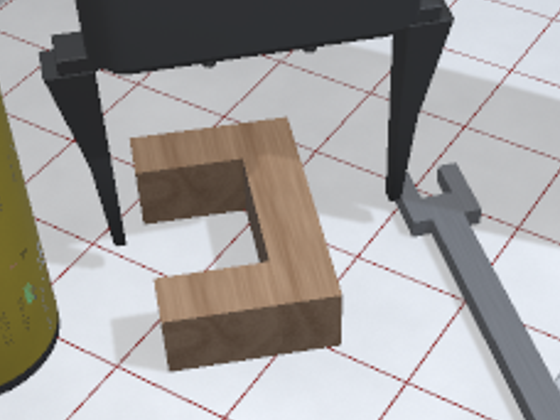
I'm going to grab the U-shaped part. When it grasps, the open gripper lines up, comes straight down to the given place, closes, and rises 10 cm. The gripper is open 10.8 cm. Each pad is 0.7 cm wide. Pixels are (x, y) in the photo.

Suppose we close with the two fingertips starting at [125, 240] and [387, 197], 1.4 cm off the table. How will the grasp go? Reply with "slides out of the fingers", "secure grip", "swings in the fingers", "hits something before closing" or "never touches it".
secure grip
